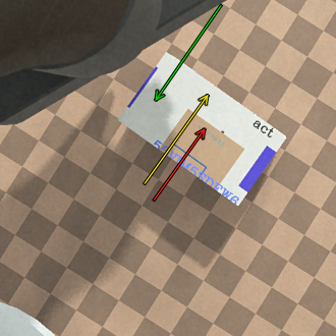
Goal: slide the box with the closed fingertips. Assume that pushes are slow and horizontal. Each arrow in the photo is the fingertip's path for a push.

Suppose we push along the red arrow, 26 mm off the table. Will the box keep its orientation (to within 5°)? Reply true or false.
true
